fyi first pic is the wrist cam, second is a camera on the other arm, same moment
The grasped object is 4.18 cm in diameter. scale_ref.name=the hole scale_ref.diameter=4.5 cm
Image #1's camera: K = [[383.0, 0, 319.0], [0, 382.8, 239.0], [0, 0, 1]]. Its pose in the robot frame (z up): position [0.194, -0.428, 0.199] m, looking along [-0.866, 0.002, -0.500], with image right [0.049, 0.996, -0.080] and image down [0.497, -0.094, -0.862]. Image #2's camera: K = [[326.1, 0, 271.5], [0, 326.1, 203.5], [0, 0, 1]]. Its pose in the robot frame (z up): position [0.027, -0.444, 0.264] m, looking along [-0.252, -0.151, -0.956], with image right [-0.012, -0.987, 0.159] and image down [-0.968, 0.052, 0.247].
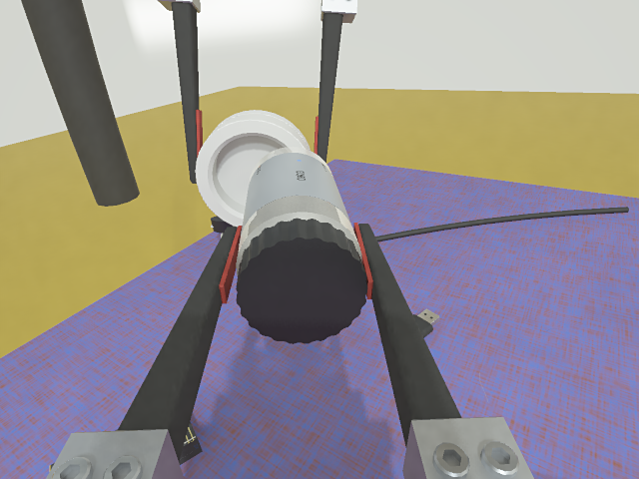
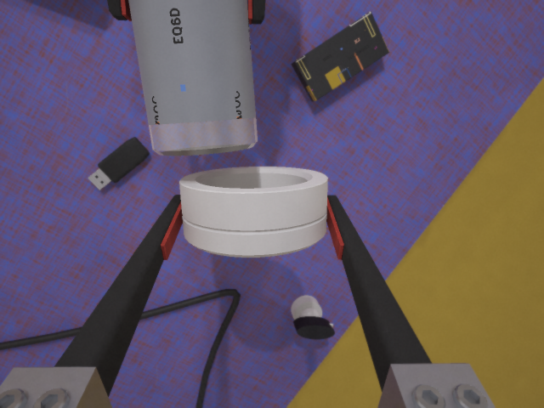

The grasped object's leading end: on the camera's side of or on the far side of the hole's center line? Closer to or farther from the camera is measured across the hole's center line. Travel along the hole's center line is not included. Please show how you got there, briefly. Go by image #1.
Image #1: leading end at (291, 187), hole at (255, 179)
Image #2: leading end at (207, 149), hole at (254, 176)
Let g be the gap along the axis, d the offset away from image #1's camera, and s the offset to the right in image #1
s ≈ 18.7 mm
In image #1 it looks -1.3 mm out along the axis: 0.37 g + 0.92 d - 0.11 s = -1.3
In image #2 it looks 11.4 mm out along the axis: 0.99 g + 0.17 d + 0.03 s = 11.4
Solving: g = 11.6 mm, d = -3.8 mm
Final answer: Camera's side
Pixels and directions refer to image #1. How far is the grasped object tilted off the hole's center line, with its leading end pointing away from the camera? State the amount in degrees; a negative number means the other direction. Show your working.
If it were straight, the grasped object would be seen about 22° from end-on
It's seen about 22° from end-on
Its rear end leans 22 - 22 = 0°
Final answer: 0
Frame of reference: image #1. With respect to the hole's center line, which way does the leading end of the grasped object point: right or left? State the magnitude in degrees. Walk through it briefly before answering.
Leading end at (291, 187)
50 mm back along its center line: (296, 235)
If it were straight, that would be at (290, 236)
The difference has a component of 6.5 px right
At about 2.61 px/mm, that's 6.5 / 2.61 = 2.5 mm
Its rear end leans asin(2.5 / 50) = 3° that way, so its leading end points left
Final answer: Left, 3°
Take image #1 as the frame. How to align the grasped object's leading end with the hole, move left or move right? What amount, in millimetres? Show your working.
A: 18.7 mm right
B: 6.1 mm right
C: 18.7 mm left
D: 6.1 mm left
Leading end at (291, 187), hole at (255, 179)
Gap along the axis ≈ 11.7 mm
Pushed straight in, it lands at (292, 178)
Its miss has a component of 36.2 px right
Scale that way ≈ 1.94 px/mm
Offset = 36.2 / 1.94 = 18.7 mm
Final answer: C
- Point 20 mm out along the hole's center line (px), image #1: (251, 194)
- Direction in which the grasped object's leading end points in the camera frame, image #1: [-0.10, -0.49, 0.87]
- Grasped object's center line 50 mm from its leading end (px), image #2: (191, 12)
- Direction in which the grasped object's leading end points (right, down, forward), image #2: [0.06, 0.96, 0.26]
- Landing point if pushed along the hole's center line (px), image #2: (208, 177)
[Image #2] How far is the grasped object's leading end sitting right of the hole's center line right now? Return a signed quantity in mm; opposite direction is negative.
-19.1
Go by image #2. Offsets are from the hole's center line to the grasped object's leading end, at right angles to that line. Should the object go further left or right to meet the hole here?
right
